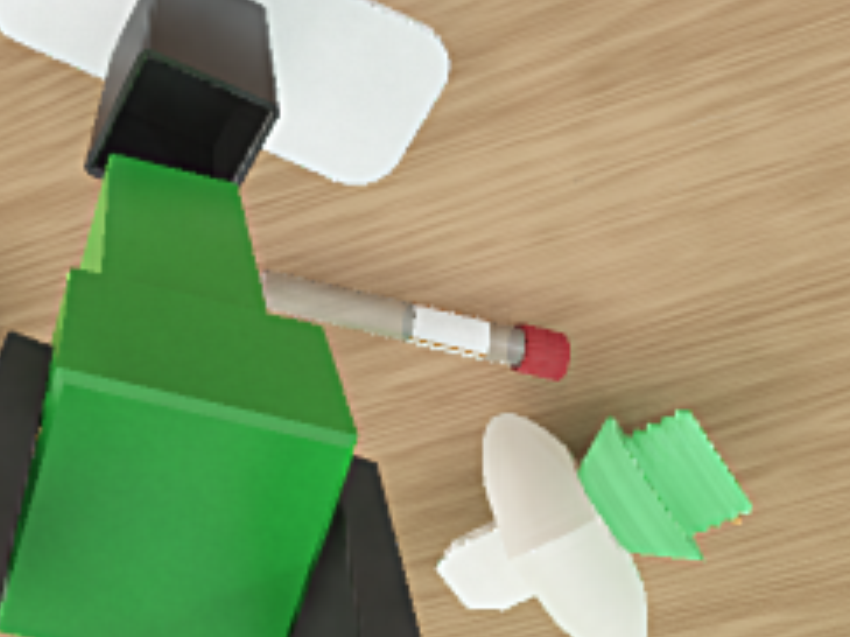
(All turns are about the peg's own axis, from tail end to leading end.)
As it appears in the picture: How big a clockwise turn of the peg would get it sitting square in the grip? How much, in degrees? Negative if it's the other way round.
7

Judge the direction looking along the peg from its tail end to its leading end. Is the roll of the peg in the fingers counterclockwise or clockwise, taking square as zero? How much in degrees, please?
counterclockwise, 7 deg

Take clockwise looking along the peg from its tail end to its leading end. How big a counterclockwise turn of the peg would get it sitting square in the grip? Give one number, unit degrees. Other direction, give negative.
-7

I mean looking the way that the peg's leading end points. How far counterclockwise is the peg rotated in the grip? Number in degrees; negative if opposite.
7
